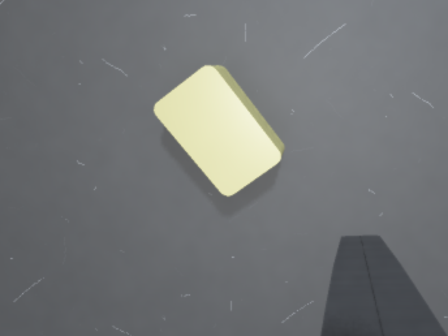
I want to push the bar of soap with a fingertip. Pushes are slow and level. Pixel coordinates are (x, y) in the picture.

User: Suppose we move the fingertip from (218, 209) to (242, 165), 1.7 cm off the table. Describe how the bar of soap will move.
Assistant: It slides, and turns counterclockwise by about 20° (seen from above).
